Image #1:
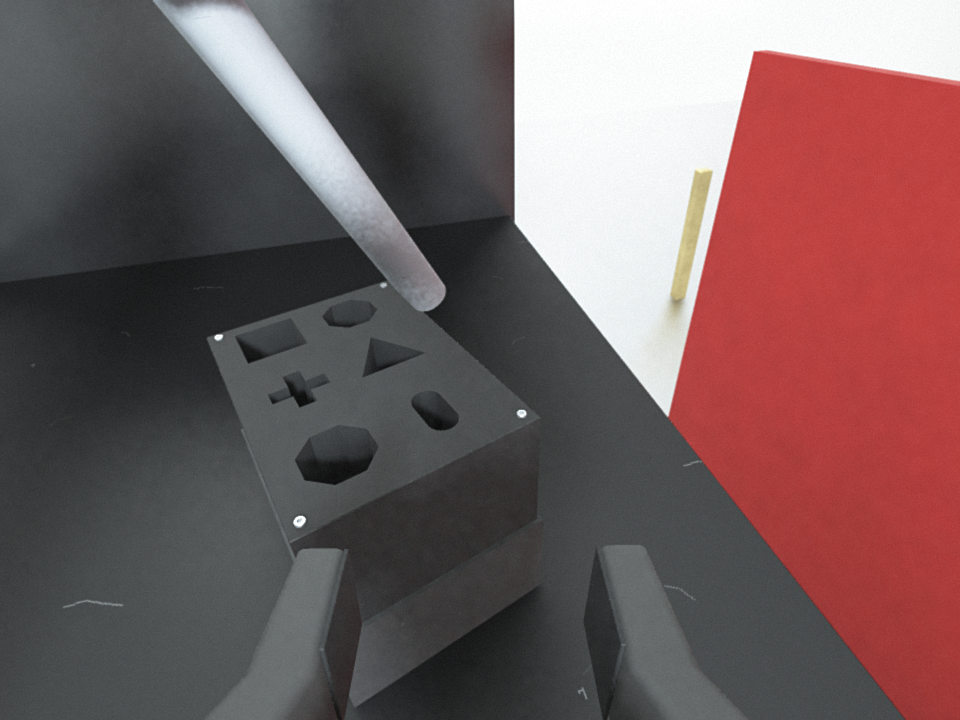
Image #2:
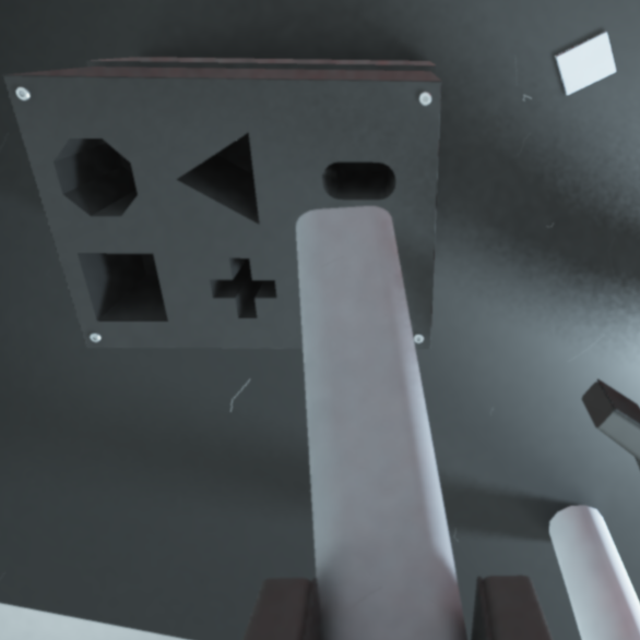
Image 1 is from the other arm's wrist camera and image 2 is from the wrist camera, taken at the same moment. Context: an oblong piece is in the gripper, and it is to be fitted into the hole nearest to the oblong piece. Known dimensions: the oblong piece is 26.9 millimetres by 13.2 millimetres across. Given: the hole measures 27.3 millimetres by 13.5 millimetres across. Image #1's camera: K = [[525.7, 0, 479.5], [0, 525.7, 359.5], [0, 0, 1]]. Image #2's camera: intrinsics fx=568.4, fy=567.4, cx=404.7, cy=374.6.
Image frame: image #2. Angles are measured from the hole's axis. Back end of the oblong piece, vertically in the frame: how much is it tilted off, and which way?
28°, down

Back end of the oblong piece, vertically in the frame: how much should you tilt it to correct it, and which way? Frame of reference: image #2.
28°, up

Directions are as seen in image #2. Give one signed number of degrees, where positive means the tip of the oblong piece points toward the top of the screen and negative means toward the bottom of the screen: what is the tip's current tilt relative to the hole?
28

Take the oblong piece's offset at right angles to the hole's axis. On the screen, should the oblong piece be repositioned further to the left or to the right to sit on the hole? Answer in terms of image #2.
It should be repositioned further to the right.

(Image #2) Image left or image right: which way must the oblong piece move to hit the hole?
Image right

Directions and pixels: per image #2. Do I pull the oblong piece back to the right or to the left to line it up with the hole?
right

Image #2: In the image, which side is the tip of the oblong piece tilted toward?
Left

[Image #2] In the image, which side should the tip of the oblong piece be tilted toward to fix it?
Right
